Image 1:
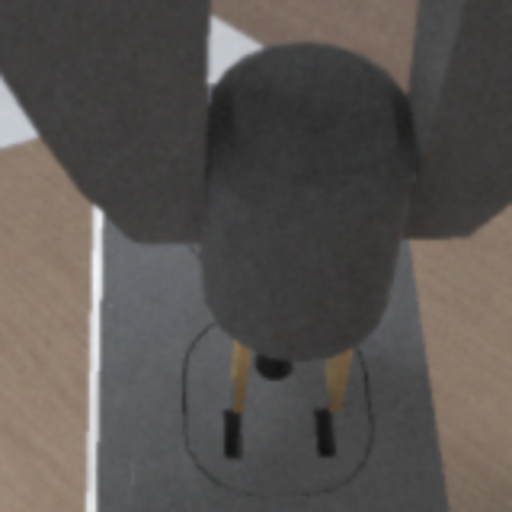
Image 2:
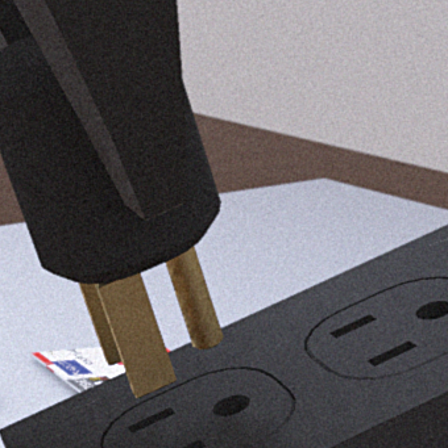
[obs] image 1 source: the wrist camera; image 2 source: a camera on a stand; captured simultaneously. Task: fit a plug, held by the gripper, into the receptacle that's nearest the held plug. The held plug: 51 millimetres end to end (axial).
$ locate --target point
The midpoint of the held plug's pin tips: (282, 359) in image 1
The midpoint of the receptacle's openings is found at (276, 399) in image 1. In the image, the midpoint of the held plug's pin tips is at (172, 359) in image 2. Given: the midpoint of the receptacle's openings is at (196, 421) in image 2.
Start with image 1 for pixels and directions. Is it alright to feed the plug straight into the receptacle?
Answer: Yes. It's lined up and straight, so push it straight in.
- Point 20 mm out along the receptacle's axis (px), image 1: (284, 321)
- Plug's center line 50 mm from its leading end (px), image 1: (313, 117)
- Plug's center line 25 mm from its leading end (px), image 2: (121, 207)
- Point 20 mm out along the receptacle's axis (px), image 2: (155, 305)
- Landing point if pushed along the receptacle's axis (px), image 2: (195, 422)
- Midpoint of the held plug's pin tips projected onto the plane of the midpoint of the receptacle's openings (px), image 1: (278, 401)
